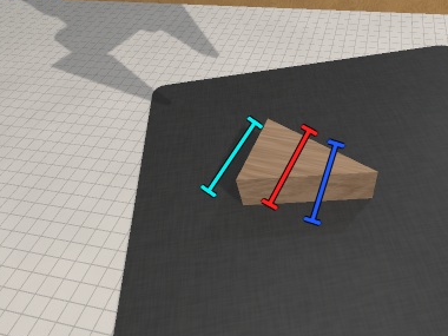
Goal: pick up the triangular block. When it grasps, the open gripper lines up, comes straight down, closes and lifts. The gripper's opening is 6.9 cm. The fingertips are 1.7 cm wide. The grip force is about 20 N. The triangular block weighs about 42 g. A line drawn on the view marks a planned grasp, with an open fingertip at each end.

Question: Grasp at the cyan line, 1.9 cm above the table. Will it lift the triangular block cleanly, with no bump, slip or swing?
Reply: No
